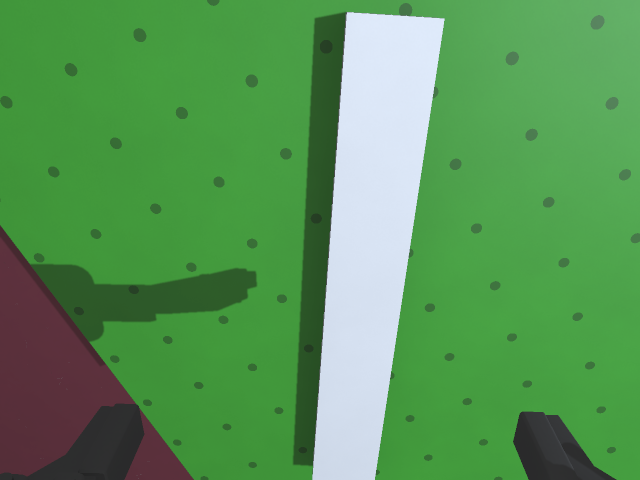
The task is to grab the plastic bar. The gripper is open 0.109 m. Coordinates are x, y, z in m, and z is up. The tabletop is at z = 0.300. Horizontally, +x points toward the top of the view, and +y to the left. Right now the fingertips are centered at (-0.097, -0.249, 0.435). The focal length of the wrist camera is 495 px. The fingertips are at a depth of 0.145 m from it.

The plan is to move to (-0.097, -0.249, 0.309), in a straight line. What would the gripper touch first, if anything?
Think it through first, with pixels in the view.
Path of the gripper's tip: (327, 423) to (329, 239)
Height above the table: 0.135 m to 0.009 m
Nothing is in the way.
Answer: Nothing

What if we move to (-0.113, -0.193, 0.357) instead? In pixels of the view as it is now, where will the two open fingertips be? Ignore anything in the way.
(84, 315) and (325, 319)

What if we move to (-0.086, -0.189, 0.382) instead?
(33, 291) and (316, 295)

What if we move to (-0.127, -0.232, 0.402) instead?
(141, 414) and (429, 419)

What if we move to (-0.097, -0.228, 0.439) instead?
(64, 430) and (446, 437)

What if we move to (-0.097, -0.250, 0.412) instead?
(169, 367) and (495, 373)

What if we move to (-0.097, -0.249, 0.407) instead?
(169, 359) and (488, 365)
